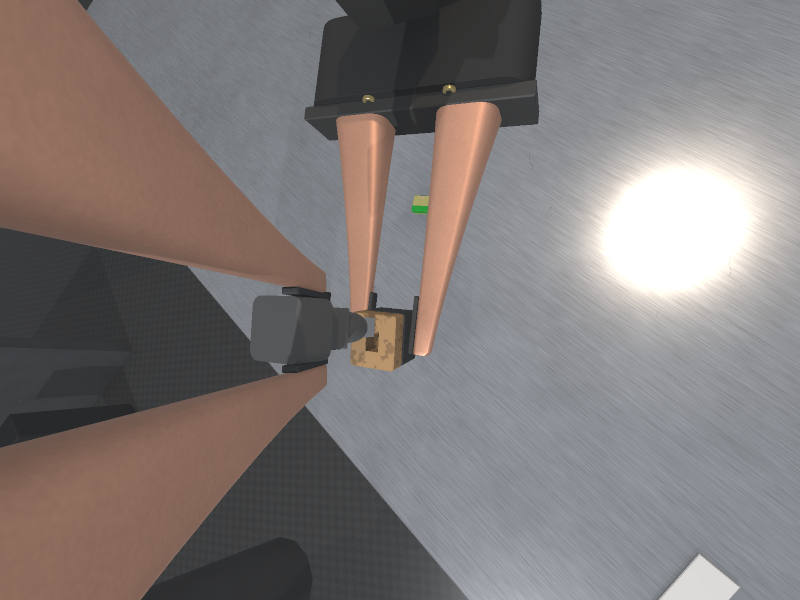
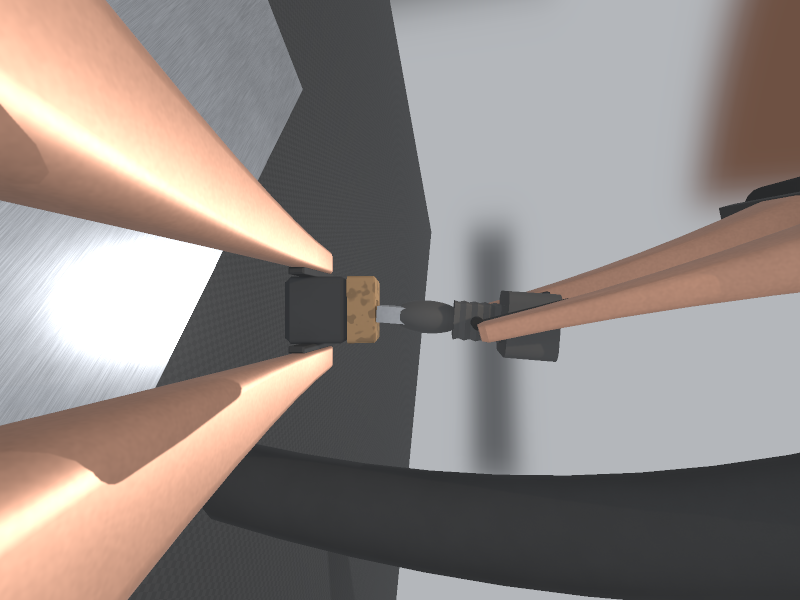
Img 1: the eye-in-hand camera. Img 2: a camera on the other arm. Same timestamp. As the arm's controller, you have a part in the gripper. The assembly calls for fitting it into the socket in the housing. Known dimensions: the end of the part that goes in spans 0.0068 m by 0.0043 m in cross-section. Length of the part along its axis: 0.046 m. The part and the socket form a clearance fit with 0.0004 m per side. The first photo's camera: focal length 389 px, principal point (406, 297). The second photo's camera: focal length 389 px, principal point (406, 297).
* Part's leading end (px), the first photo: (369, 327)
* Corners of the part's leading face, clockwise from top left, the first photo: (364, 317), (375, 317), (374, 336), (363, 336)
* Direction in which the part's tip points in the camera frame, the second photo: [-0.99, -0.07, 0.10]
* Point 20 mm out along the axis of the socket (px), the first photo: (343, 351)
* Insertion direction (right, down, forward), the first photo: [0.37, -0.05, 0.93]
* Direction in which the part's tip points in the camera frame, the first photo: [0.44, 0.06, 0.90]
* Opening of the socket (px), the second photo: (377, 309)
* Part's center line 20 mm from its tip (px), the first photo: (336, 327)
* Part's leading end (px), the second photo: (378, 313)
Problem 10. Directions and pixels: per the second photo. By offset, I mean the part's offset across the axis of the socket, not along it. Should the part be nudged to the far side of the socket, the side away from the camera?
Yes
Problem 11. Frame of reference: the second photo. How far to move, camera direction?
5.2 mm away from the camera.
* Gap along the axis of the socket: 0.6 mm
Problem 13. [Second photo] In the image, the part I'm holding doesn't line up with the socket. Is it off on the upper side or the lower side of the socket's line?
lower
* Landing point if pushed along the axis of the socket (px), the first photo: (370, 326)
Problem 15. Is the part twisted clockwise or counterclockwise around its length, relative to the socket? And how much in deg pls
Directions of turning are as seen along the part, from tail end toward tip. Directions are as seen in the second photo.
4 deg counterclockwise
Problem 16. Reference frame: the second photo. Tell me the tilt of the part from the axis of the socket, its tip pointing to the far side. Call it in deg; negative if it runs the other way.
+6
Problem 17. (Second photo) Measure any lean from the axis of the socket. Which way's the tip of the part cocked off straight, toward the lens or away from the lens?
Away
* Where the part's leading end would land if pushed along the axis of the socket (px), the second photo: (376, 313)
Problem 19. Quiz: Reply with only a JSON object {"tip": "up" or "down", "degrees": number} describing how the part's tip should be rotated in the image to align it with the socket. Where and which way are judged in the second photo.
{"tip": "down", "degrees": 5}
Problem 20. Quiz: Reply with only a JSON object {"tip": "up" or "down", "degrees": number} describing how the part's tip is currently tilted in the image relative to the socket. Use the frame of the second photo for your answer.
{"tip": "up", "degrees": 5}
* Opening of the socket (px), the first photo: (372, 341)
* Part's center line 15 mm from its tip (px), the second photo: (433, 317)
